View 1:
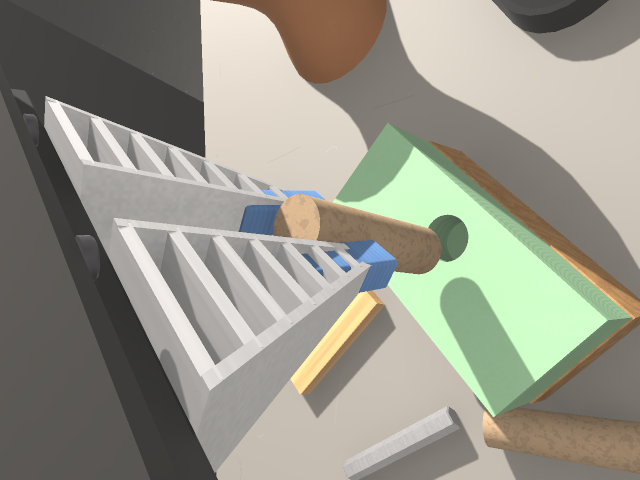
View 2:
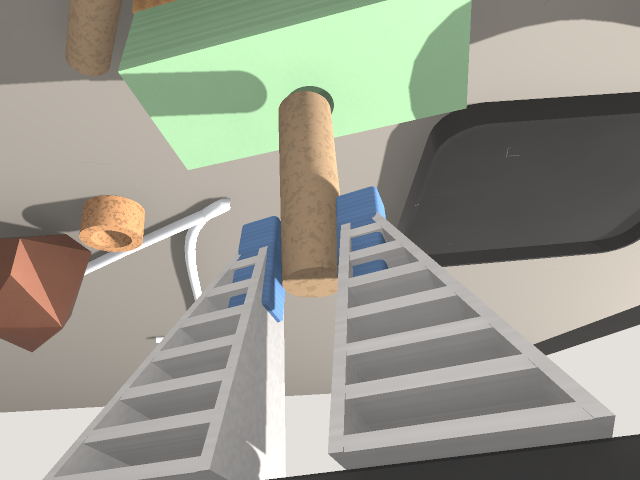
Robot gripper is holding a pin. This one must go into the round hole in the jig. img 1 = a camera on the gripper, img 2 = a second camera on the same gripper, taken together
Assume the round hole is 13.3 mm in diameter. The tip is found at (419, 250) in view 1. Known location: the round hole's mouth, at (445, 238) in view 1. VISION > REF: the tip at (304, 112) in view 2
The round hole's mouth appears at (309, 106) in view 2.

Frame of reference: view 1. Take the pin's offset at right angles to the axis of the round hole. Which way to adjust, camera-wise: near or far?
Near.
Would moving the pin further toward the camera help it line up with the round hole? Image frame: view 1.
Yes
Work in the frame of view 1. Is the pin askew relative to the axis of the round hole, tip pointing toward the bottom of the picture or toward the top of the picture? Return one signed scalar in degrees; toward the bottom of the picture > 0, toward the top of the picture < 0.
1
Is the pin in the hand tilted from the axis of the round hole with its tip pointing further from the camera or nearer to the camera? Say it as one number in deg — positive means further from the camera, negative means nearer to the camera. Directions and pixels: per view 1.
1
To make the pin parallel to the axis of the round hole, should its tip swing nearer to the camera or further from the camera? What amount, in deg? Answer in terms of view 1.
Nearer, 1 degree
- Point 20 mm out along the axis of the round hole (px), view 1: (405, 230)
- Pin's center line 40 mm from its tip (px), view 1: (319, 231)
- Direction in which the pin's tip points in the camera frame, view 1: [0.67, 0.12, 0.73]
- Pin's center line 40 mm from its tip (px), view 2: (313, 251)
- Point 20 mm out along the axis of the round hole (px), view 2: (313, 162)
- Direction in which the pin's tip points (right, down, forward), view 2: [-0.06, -0.85, 0.53]
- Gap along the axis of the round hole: 8 mm
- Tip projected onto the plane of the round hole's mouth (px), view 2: (303, 91)
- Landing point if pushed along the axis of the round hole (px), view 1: (434, 252)
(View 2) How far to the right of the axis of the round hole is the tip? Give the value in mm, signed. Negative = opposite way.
-1
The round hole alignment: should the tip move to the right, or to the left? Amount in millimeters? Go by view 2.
Right, 1 mm
